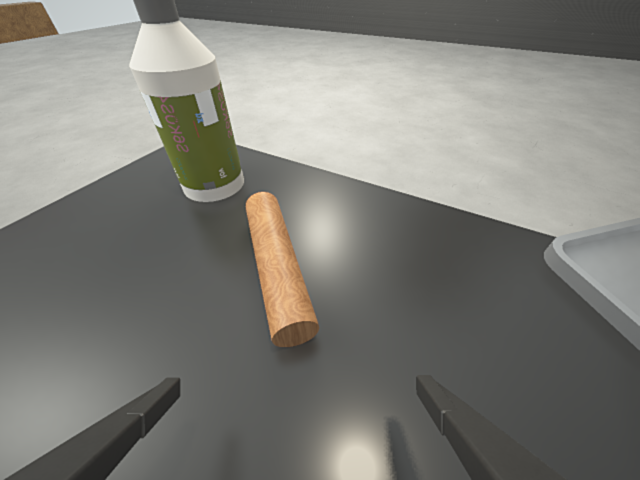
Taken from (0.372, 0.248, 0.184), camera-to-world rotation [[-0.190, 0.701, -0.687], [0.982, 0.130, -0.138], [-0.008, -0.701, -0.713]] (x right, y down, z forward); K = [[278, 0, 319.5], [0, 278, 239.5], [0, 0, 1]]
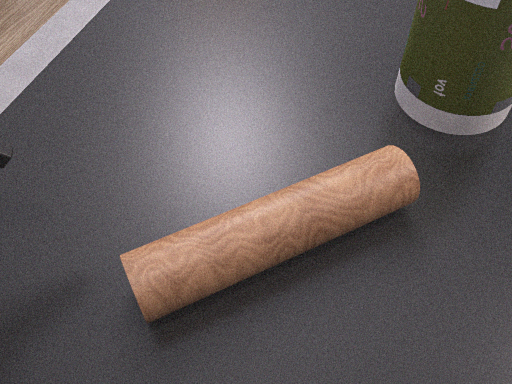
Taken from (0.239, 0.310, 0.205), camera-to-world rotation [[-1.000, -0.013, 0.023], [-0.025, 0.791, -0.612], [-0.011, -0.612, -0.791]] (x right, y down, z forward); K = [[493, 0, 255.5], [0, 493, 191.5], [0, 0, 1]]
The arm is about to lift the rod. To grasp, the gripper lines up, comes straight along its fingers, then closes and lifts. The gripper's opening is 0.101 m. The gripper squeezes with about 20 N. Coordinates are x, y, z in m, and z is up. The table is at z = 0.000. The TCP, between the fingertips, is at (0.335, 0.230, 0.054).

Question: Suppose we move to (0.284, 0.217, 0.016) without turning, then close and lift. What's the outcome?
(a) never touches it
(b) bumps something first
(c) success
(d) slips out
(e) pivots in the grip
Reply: c
